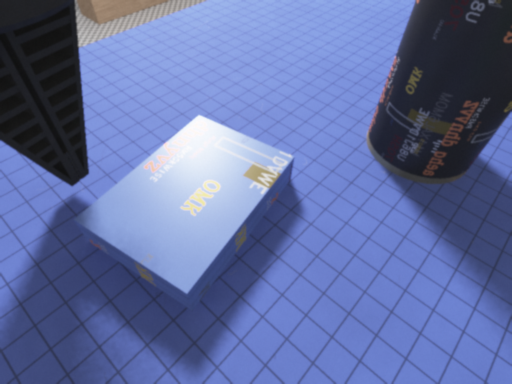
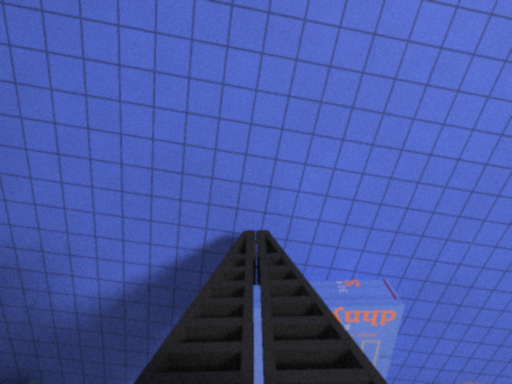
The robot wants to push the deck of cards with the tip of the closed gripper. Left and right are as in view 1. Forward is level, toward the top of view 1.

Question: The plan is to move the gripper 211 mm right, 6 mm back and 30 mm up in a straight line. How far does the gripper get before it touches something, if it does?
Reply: About 30 mm
